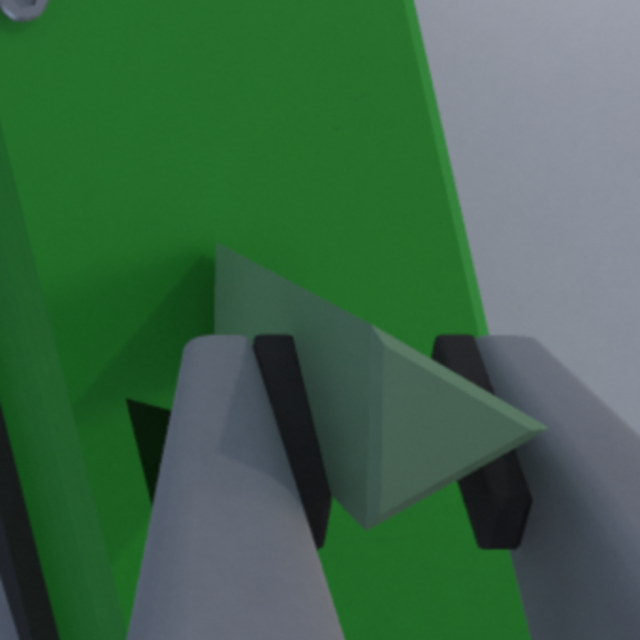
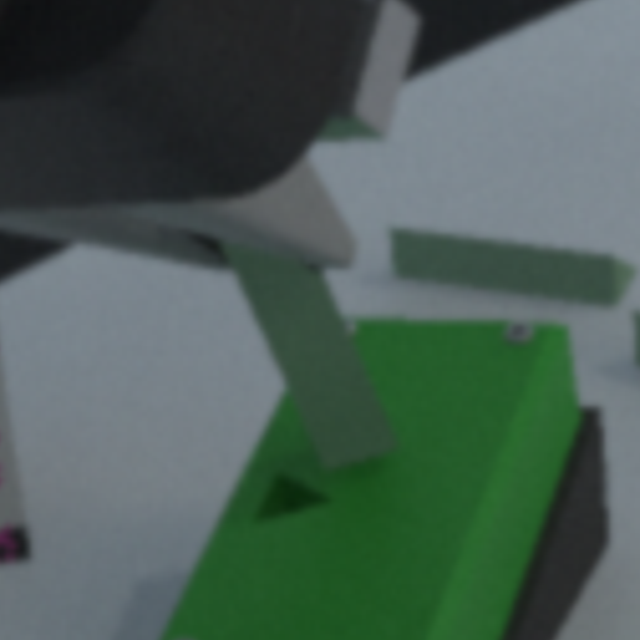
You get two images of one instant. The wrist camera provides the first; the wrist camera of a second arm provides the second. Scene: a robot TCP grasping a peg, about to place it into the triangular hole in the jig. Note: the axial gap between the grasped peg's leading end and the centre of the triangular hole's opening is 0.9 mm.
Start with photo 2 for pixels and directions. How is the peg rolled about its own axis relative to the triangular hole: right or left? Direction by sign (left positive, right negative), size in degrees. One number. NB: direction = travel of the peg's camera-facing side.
14
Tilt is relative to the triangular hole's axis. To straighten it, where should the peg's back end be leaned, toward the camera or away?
It should be leaned toward the camera.
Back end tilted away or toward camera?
away
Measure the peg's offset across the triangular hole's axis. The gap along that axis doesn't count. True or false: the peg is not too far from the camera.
False
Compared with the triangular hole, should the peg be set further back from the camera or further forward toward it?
Further forward
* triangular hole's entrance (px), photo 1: (181, 456)
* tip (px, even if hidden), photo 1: (252, 309)
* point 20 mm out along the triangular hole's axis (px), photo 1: (279, 497)
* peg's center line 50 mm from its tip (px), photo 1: (422, 423)
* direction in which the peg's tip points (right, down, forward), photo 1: [0.00, -0.10, 0.99]
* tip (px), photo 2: (365, 449)
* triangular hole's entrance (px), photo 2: (287, 498)
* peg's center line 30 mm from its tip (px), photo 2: (281, 263)
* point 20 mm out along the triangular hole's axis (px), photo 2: (257, 374)
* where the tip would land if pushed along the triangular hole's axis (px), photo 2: (366, 454)
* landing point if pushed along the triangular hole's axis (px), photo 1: (248, 308)
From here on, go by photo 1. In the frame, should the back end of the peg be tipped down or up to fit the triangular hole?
up
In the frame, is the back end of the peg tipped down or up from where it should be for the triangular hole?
down
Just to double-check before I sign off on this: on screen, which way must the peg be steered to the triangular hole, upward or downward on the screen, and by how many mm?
Downward, 12 mm
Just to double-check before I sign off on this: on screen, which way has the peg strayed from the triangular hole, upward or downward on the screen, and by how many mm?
Upward, 12 mm
